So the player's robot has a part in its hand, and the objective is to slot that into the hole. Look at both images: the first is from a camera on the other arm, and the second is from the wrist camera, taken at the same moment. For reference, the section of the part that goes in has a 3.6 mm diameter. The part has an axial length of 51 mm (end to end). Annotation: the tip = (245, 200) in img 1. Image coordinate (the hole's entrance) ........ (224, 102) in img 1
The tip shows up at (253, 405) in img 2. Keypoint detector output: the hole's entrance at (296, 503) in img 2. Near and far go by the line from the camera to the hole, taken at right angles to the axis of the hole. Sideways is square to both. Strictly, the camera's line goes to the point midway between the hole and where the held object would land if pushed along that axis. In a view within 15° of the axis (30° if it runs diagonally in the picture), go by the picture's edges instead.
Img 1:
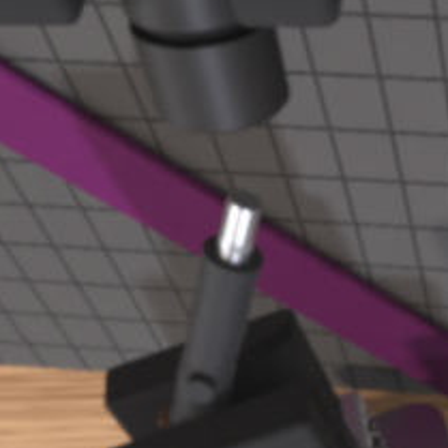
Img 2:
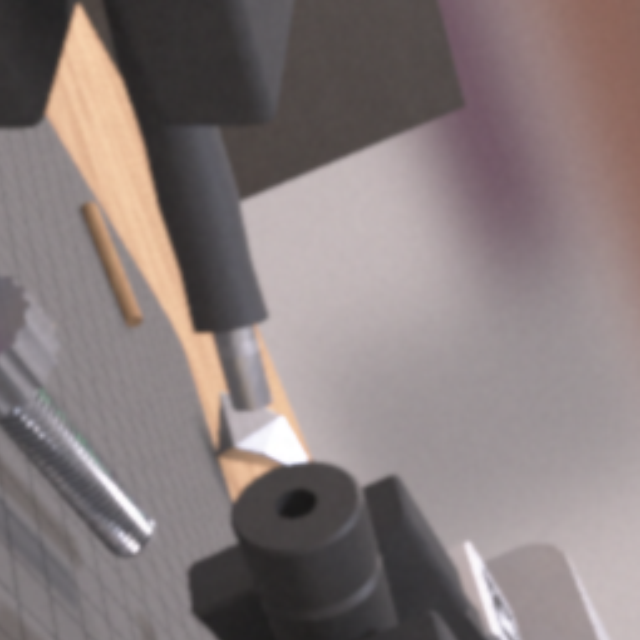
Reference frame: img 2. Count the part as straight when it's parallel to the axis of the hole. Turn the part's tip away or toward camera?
away

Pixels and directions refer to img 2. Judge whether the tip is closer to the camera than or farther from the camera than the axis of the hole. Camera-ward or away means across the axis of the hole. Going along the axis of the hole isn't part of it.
Farther

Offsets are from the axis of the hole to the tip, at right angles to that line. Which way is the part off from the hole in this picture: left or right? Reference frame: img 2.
left

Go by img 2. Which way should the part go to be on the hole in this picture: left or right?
right
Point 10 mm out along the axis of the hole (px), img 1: (249, 194)
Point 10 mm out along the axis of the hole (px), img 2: (268, 422)
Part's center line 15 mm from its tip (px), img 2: (204, 226)
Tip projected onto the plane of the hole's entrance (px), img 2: (284, 499)
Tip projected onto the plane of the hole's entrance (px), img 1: (216, 97)
